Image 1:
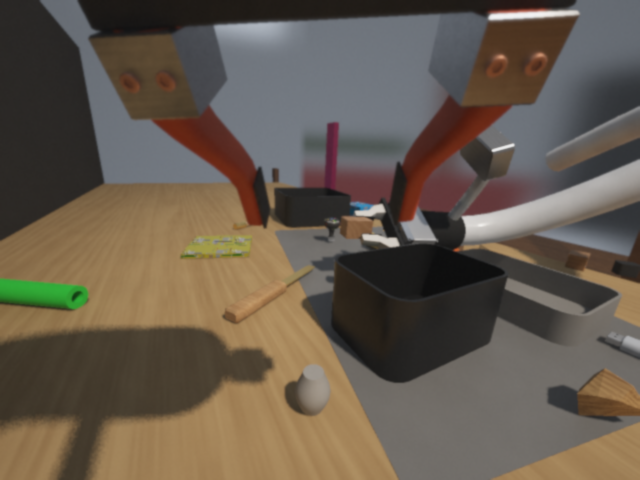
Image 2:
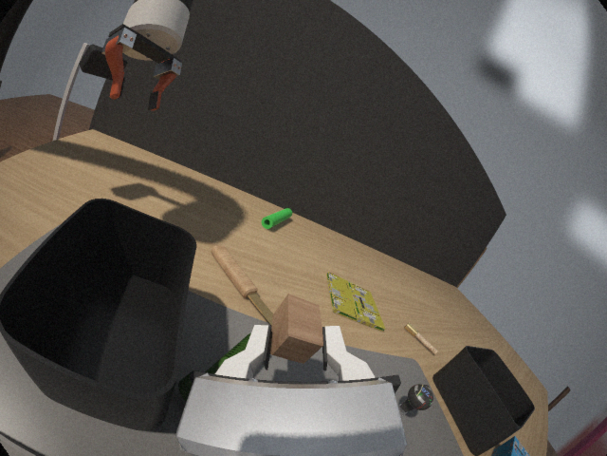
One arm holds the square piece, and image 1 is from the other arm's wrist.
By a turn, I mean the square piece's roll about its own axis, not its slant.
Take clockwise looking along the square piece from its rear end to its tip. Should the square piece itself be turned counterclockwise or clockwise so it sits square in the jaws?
counterclockwise

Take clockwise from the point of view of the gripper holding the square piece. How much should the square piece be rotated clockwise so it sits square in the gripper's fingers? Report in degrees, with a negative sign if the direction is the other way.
-30.8

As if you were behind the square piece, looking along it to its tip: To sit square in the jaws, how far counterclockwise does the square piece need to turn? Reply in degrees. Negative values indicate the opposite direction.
30.8

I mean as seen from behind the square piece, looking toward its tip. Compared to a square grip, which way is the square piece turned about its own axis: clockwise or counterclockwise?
clockwise

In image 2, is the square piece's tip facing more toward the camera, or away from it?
away
